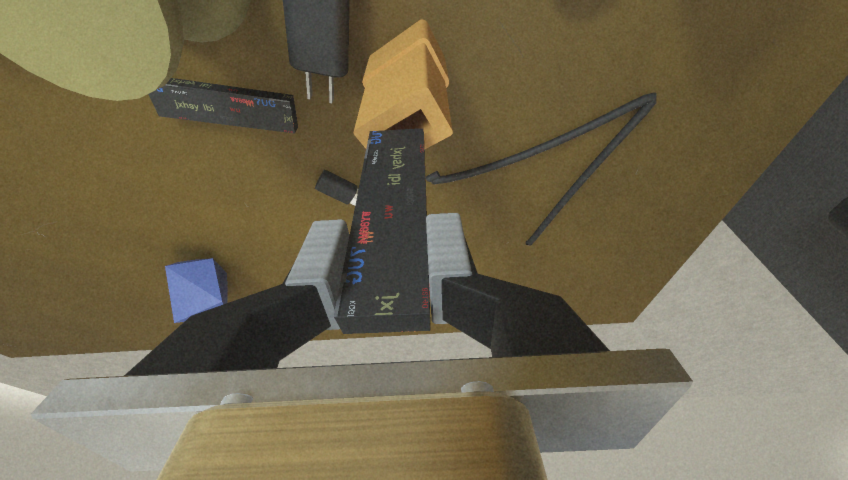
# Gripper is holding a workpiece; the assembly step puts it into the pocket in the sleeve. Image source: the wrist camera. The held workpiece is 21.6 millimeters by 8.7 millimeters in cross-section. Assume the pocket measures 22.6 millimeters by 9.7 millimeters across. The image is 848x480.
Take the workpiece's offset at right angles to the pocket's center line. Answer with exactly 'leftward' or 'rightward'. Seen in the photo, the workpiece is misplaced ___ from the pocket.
leftward
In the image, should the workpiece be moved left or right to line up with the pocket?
Right
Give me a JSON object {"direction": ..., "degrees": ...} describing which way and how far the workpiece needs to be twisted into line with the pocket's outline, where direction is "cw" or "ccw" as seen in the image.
{"direction": "ccw", "degrees": 28}
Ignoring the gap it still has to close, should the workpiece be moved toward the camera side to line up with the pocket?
Yes
